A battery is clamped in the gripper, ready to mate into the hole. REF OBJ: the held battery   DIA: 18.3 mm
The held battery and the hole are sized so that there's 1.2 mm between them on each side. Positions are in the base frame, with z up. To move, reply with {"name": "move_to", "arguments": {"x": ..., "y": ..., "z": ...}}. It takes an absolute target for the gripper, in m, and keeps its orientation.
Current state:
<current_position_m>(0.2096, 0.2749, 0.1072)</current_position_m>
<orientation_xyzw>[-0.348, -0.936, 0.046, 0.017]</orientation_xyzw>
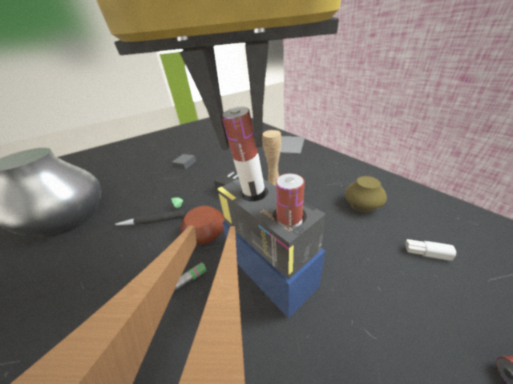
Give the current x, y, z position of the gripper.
(0.2096, 0.2749, 0.1072)
